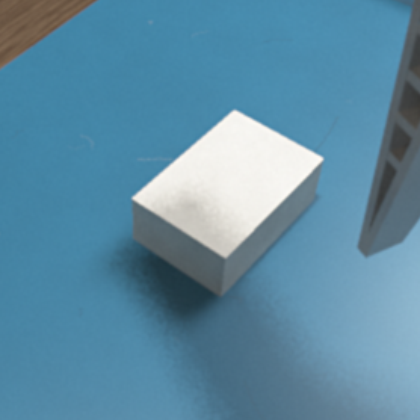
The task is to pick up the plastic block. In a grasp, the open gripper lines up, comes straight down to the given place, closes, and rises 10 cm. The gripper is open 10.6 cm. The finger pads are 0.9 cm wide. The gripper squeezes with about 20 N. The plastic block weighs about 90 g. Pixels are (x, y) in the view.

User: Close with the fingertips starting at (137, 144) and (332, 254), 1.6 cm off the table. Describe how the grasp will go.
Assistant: It's held firmly, and lifts cleanly.
